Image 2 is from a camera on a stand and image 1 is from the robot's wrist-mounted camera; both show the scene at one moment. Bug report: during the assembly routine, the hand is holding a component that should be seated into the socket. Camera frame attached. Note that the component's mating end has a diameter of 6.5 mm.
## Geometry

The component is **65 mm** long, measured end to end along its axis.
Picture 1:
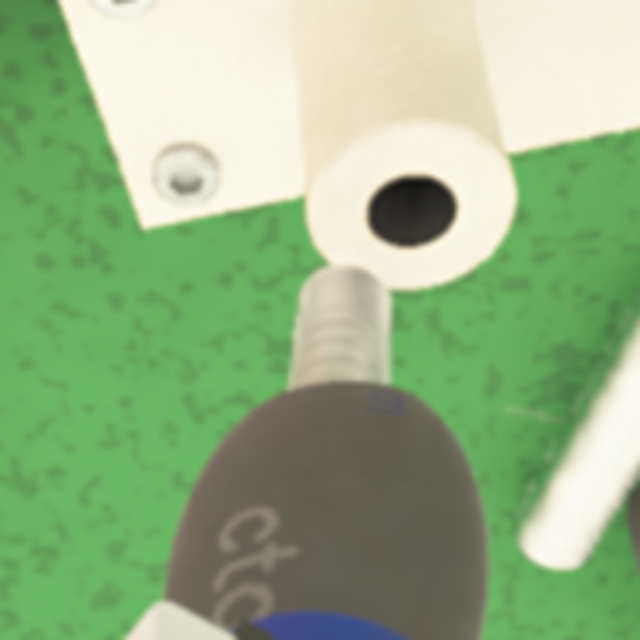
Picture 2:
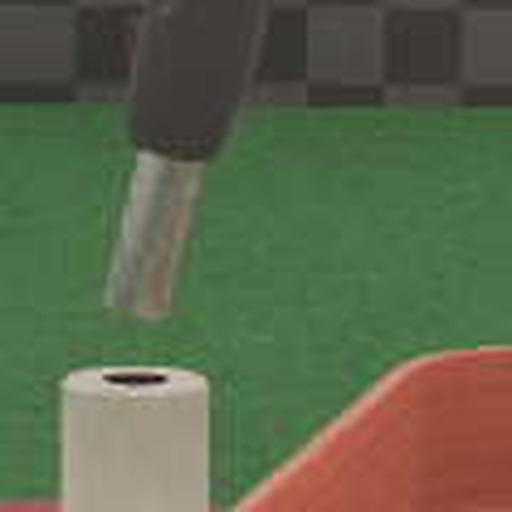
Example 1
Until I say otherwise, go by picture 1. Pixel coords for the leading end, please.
(345, 303)
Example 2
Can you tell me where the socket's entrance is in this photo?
(412, 211)
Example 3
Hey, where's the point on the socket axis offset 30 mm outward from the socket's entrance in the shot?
(463, 530)
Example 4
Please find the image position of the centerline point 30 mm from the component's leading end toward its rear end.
(325, 572)
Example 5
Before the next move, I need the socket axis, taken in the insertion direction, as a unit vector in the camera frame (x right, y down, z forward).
[-0.06, -0.75, 0.65]
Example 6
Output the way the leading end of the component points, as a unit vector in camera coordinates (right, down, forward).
[0.05, -0.61, 0.79]
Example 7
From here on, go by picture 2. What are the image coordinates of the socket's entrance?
(136, 379)
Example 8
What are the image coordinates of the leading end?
(132, 312)
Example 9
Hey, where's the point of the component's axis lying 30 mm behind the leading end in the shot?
(202, 29)
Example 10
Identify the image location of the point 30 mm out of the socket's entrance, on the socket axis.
(138, 84)
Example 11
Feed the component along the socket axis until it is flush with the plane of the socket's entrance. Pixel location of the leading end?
(132, 367)
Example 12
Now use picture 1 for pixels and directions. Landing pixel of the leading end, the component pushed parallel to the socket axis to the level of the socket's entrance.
(339, 250)
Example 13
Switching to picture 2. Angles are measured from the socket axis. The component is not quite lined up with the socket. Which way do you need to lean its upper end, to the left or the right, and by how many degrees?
To the left, 13°
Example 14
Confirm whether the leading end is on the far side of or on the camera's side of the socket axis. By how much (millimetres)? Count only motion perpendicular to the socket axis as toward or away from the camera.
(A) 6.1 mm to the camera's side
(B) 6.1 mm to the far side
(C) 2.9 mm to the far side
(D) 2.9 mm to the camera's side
B
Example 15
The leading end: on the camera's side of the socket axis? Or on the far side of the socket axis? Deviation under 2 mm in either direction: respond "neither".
Far side
